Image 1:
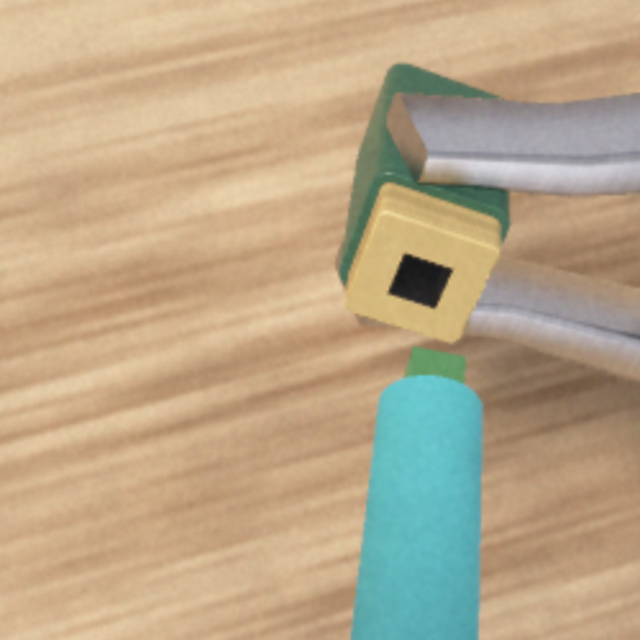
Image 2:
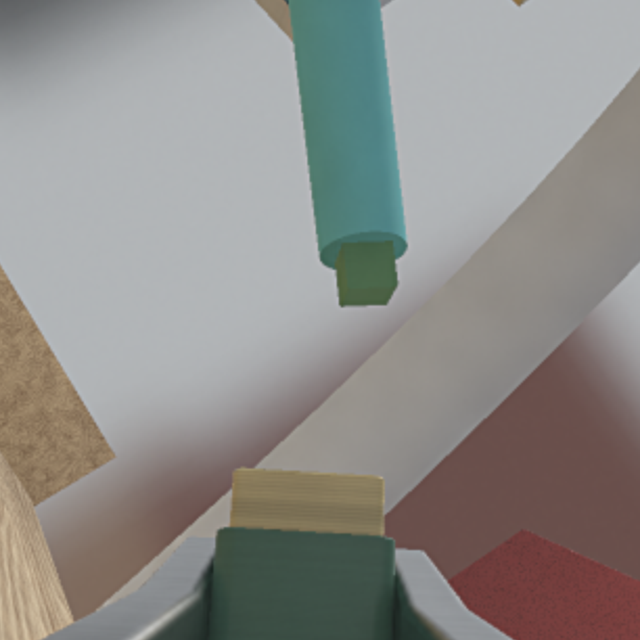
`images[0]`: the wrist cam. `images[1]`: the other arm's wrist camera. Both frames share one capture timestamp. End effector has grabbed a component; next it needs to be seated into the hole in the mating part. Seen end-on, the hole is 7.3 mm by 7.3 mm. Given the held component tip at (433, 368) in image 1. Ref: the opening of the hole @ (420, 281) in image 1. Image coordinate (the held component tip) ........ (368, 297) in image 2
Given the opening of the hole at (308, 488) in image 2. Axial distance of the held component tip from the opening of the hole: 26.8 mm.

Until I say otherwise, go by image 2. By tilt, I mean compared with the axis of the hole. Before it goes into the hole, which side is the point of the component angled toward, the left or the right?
It's angled toward the right.
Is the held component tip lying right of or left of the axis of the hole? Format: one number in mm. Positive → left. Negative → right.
-6.7
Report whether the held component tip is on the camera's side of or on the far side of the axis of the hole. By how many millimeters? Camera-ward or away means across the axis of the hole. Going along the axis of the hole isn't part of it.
0.6 mm to the camera's side
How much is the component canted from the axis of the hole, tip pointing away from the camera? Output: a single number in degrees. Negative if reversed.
3
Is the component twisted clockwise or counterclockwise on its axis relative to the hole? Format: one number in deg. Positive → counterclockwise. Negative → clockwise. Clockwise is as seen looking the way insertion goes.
7
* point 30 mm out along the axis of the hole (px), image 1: (409, 419)
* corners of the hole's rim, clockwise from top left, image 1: (404, 253), (452, 269), (435, 308), (388, 293)
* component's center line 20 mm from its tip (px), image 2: (352, 164)
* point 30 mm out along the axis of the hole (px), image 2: (320, 275)
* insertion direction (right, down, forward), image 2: [-0.06, 0.96, -0.29]
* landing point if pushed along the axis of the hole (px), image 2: (360, 489)
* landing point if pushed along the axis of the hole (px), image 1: (441, 246)
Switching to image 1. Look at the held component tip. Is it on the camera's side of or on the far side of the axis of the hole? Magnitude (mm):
6.2 mm to the camera's side
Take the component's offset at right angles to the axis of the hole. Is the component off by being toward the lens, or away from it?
Toward the lens, 6.2 mm.
